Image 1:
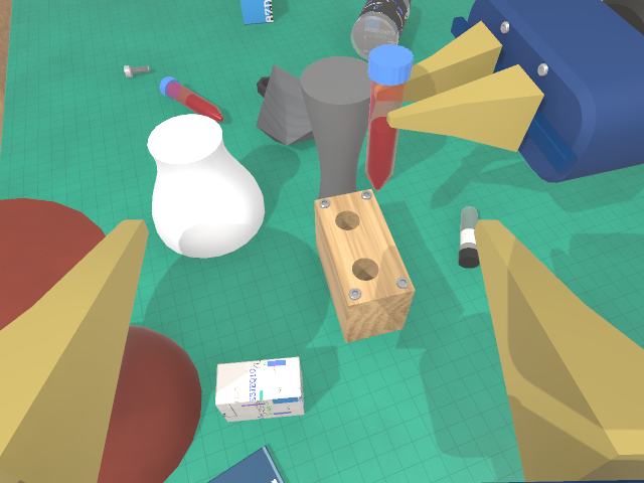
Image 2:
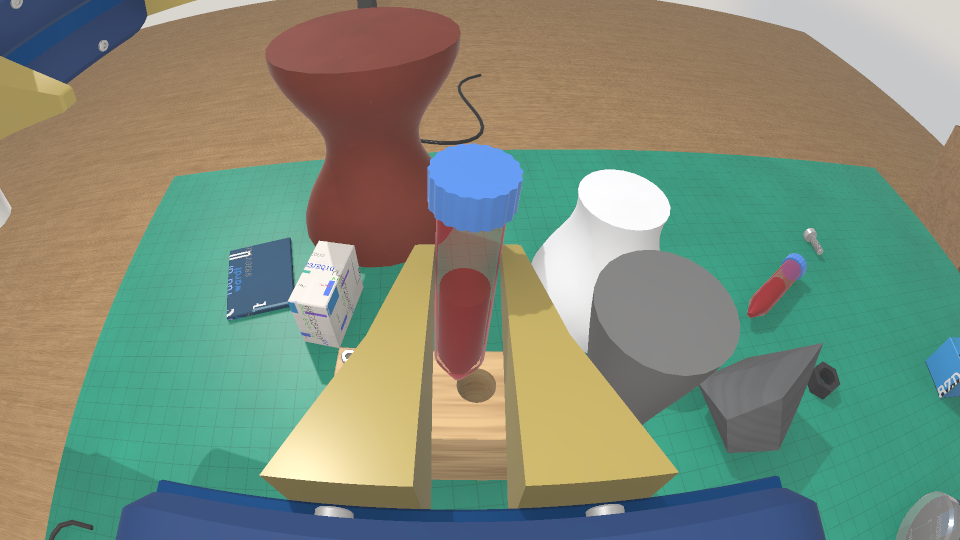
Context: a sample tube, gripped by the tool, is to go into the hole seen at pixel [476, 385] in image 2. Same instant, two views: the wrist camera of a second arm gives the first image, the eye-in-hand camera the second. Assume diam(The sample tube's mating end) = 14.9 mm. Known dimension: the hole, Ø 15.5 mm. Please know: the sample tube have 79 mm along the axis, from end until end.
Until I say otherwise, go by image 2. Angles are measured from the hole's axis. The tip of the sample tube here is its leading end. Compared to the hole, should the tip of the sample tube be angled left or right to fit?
Right.
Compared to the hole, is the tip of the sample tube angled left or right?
Left.
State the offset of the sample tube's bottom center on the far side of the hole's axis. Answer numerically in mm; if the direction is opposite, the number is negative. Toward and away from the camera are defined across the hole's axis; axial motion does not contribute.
-14
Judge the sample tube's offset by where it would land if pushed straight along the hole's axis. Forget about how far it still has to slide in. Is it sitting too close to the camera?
Yes
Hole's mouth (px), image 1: [347, 220]
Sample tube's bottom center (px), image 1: [377, 188]
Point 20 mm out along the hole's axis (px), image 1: [348, 199]
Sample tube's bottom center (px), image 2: [457, 375]
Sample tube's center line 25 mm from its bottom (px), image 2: [461, 330]
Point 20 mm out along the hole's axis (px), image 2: [478, 358]
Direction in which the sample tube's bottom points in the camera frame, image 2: [-0.08, 0.67, 0.74]
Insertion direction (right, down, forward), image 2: [-0.04, 0.67, 0.74]
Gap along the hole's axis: 33 mm
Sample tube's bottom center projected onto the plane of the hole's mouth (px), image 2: [457, 417]
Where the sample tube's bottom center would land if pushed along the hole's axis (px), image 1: [372, 224]
